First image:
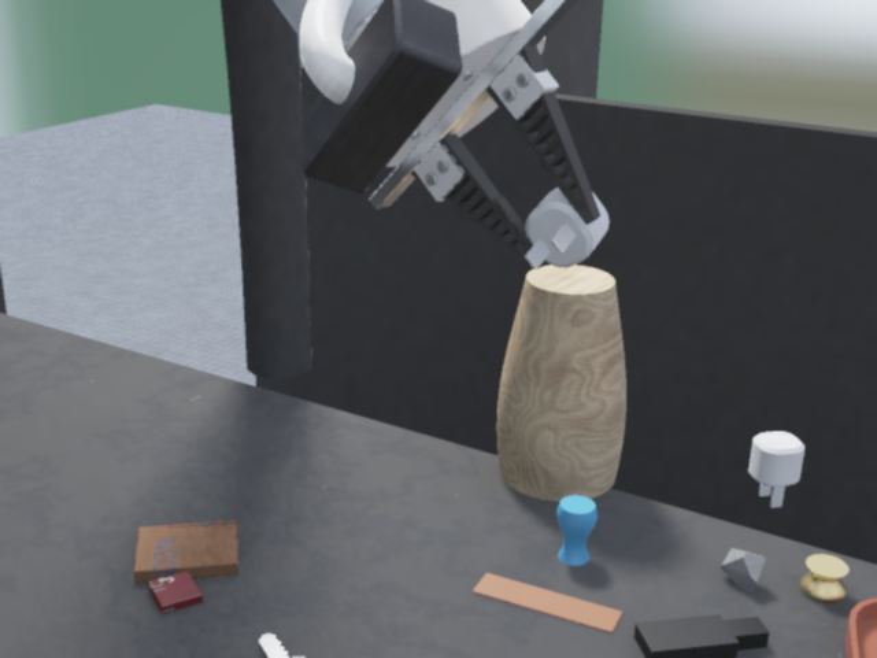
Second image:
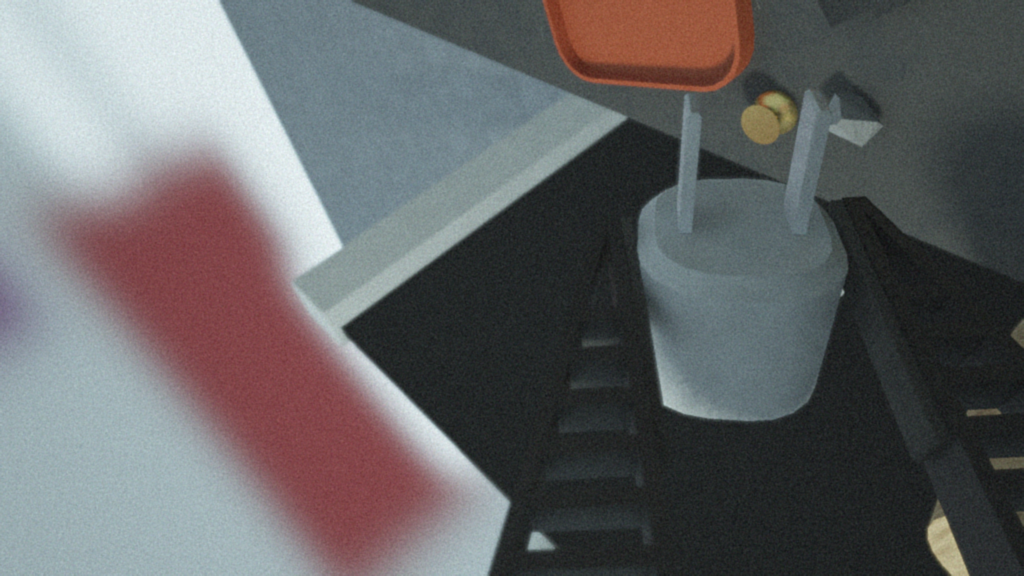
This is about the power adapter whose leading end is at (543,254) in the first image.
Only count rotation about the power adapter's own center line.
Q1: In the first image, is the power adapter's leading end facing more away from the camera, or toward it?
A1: toward
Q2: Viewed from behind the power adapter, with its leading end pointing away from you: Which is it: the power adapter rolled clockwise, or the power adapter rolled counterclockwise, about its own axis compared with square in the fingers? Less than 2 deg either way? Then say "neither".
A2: counterclockwise
